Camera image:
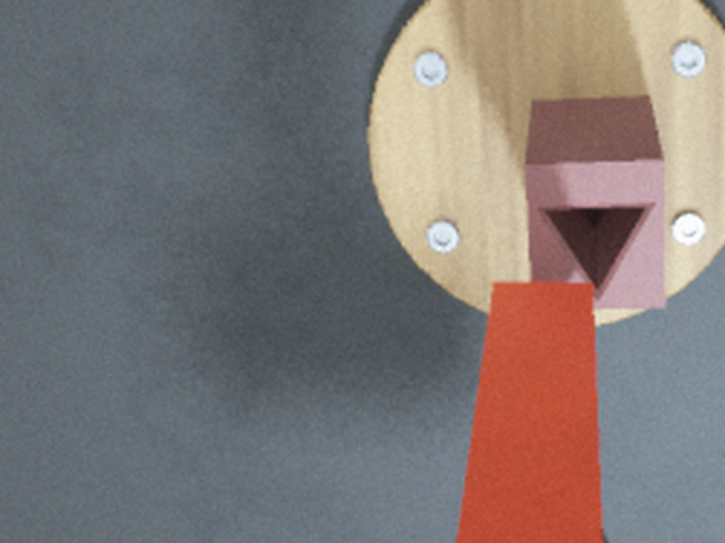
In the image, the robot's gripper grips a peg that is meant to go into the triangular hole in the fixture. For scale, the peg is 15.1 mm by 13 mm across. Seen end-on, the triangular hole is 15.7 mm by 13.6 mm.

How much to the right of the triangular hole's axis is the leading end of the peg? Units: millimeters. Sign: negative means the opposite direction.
-8.1
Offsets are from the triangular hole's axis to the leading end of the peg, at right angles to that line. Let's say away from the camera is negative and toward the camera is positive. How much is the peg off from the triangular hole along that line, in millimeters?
-9.5 mm
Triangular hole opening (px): (596, 237)
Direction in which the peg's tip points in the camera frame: [0.03, -0.41, 0.91]
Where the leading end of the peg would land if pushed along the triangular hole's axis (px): (543, 295)
